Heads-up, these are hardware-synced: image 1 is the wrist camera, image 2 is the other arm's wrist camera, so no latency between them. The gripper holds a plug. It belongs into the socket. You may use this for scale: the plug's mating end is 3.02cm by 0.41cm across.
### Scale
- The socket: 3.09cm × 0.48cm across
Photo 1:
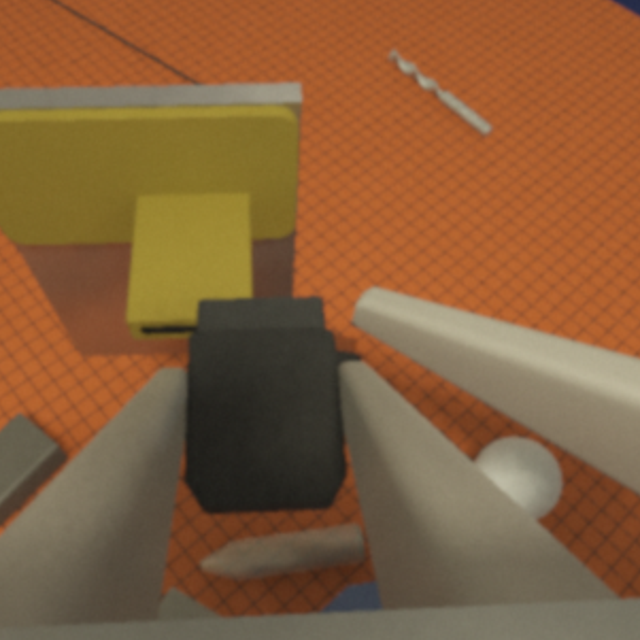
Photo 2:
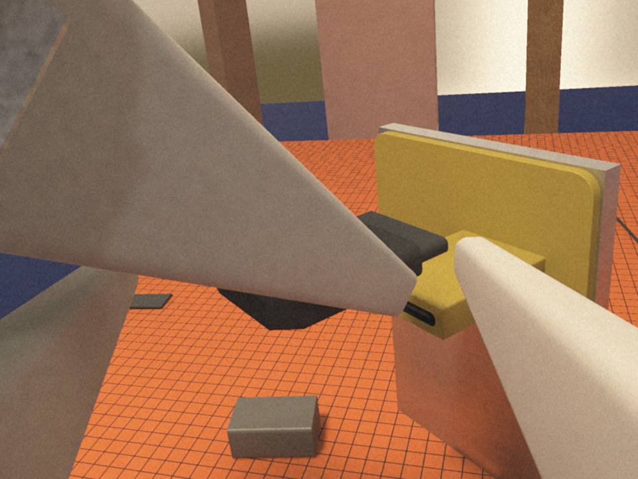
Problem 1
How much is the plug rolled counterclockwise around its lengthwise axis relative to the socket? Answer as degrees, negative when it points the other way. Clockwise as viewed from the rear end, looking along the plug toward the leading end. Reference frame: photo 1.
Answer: 0
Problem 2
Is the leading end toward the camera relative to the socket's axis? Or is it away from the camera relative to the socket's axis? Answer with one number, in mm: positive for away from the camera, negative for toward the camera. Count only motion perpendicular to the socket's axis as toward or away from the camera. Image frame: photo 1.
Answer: -38.2
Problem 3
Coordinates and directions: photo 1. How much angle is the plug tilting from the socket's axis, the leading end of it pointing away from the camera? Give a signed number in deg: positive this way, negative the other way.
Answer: 0
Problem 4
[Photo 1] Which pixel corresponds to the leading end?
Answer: (260, 301)
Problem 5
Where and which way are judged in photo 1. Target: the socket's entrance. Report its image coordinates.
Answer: (191, 329)
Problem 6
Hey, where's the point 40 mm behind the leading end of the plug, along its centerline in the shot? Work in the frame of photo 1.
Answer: (265, 461)
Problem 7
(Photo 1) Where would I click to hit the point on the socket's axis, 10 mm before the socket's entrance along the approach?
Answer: (190, 358)
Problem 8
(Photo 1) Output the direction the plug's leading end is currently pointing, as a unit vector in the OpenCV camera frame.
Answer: [-0.04, -0.89, 0.46]
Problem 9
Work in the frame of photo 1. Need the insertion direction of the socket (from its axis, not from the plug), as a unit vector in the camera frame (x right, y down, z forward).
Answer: [-0.04, -0.89, 0.46]
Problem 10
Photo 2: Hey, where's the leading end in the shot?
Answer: (406, 229)
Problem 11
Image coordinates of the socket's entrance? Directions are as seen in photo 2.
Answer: (401, 304)
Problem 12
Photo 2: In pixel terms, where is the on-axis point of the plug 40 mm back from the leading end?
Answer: (277, 282)
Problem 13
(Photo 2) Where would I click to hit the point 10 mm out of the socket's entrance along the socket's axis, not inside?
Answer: (377, 315)
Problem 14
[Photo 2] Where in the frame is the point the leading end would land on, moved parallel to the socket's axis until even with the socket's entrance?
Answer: (446, 213)
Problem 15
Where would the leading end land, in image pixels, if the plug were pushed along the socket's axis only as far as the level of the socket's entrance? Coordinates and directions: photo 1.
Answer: (259, 251)
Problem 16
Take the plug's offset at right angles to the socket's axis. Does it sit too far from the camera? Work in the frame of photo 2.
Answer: No.
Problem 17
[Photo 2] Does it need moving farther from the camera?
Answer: Yes.
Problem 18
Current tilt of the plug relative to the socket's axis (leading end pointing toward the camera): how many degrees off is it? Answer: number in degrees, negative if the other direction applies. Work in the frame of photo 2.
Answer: 0
